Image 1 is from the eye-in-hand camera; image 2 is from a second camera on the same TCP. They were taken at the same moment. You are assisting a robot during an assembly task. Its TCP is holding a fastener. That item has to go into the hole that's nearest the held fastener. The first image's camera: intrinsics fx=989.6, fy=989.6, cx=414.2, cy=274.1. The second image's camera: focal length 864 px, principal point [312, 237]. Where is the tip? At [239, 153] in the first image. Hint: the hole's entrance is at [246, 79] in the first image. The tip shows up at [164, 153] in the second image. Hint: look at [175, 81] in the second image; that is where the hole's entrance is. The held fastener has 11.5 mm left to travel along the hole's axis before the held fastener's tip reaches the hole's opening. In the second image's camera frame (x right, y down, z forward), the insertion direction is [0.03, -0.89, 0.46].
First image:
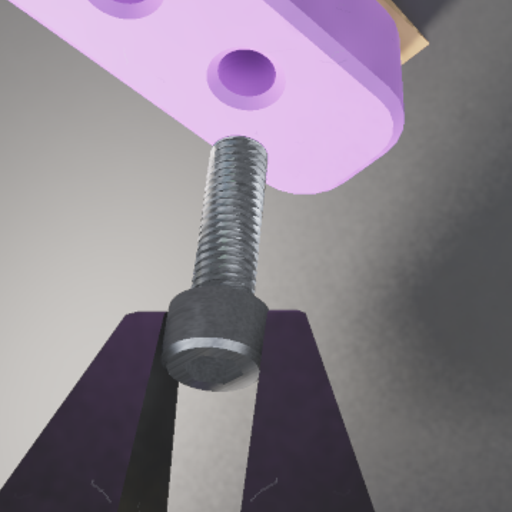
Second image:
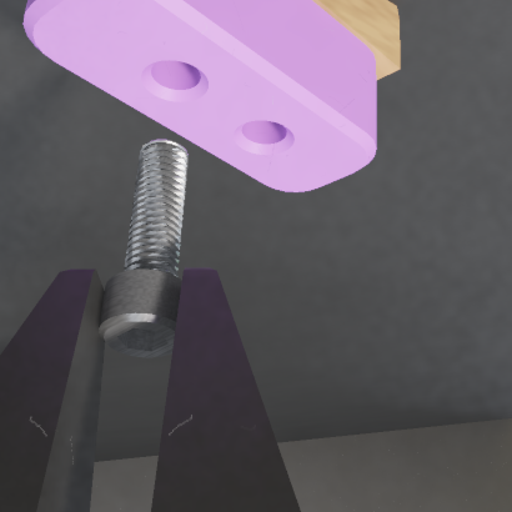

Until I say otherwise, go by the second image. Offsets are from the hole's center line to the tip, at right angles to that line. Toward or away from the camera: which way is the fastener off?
Toward the camera

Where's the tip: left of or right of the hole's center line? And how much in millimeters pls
0.2 mm left

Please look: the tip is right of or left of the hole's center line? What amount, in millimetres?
0.2 mm left

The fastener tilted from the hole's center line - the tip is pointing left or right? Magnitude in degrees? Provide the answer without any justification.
1 degree left

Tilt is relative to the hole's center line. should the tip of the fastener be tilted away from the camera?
no

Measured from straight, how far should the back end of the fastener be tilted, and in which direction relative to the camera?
8°, away from the camera
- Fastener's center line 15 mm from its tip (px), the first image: [225, 272]
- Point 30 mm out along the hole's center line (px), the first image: [224, 283]
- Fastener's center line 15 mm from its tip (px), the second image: [152, 256]
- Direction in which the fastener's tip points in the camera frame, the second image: [-0.01, -0.82, 0.57]
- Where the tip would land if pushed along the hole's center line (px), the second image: [174, 78]
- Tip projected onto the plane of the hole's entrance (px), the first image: [247, 84]
